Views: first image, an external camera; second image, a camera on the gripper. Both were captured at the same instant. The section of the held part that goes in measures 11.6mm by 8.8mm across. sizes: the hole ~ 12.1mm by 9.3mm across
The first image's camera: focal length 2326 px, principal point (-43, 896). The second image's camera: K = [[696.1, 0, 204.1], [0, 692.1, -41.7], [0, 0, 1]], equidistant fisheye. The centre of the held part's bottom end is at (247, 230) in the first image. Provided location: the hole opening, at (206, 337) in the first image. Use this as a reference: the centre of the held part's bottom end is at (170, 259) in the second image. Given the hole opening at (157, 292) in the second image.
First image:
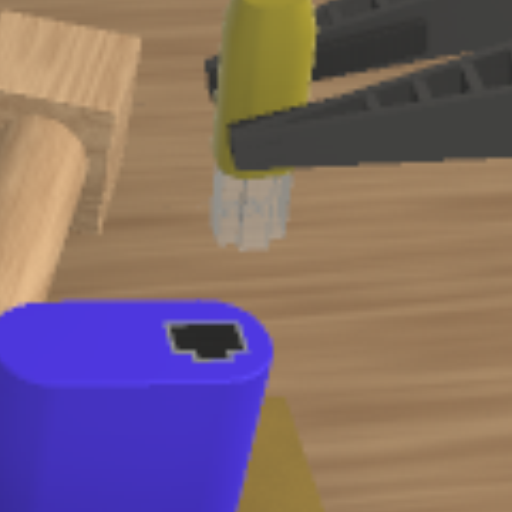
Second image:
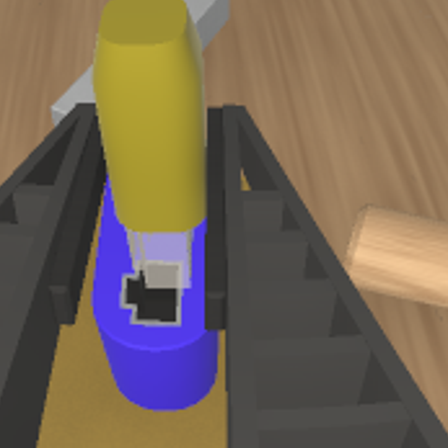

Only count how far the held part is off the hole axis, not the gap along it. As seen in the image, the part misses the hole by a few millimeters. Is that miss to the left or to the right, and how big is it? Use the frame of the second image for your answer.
To the right, 2.7 mm
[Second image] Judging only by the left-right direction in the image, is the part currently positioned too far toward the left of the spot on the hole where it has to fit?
No
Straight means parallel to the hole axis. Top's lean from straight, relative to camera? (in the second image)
6° away from the camera.
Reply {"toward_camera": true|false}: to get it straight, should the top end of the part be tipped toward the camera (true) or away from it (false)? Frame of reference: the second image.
{"toward_camera": true}
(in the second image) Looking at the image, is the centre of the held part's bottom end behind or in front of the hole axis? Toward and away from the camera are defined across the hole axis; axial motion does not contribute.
In front
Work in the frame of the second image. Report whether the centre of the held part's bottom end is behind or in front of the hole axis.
In front
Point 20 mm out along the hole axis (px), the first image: (225, 242)
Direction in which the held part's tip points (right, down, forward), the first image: [0.01, 0.59, 0.81]
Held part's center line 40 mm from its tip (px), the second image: (147, 58)
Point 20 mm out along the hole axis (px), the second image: (150, 235)
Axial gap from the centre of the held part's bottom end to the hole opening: 19.9 mm
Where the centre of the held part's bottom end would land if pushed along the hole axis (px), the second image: (174, 313)
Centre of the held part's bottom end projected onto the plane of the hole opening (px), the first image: (226, 325)
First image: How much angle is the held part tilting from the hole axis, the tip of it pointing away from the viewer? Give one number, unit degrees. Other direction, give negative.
+4
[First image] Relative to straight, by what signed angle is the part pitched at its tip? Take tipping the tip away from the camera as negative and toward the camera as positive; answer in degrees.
-4°
